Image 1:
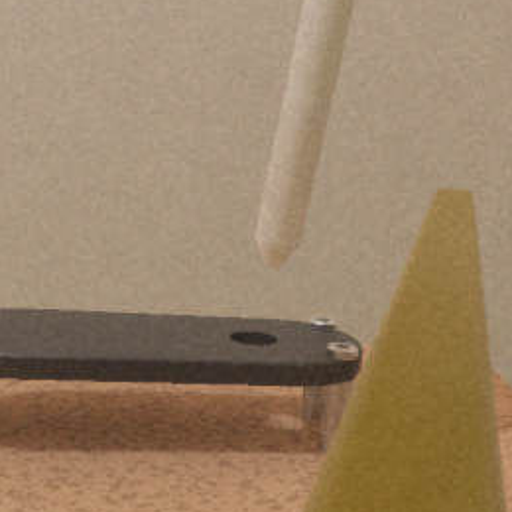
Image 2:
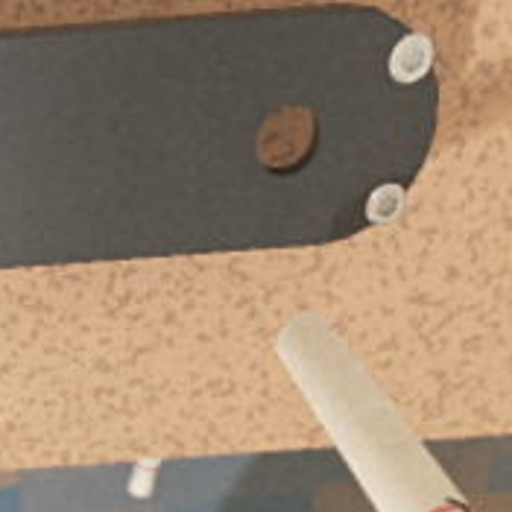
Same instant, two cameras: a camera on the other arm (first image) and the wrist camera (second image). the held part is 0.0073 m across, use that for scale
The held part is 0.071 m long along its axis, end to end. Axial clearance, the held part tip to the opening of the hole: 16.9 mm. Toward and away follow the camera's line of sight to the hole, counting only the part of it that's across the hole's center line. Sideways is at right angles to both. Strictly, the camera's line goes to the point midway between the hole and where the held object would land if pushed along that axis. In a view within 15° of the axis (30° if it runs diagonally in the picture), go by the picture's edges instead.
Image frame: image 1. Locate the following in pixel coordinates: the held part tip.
(271, 266)
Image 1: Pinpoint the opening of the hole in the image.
(254, 338)
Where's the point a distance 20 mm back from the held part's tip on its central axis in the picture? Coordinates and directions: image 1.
(298, 142)
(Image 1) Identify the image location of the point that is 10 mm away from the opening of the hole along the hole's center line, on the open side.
(258, 283)
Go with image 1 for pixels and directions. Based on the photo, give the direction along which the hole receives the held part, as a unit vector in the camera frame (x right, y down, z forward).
[-0.11, 0.97, 0.20]
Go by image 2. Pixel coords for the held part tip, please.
(293, 324)
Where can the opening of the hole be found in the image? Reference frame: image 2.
(288, 141)
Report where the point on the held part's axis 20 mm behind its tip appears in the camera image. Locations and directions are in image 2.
(347, 401)
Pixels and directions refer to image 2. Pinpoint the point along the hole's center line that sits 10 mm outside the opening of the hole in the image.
(304, 165)
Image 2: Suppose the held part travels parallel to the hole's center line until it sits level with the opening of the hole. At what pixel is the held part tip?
(268, 273)
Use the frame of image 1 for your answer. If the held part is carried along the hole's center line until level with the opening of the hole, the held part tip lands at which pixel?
(262, 368)
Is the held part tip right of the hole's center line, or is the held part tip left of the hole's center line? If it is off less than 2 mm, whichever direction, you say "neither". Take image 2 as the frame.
left
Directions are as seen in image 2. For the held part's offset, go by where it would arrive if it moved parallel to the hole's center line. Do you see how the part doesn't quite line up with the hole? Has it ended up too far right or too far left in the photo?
It's ended up too far left.
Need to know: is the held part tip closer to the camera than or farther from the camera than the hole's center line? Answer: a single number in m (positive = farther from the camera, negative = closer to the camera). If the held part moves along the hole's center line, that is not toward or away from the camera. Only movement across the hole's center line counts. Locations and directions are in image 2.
0.0138
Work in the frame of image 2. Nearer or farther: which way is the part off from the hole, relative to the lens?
Farther
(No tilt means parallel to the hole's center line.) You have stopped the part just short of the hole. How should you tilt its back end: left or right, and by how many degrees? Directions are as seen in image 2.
Left, 5°
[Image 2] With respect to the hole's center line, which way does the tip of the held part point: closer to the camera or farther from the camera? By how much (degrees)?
5 degrees closer
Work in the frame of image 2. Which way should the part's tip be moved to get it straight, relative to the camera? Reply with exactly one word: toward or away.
away
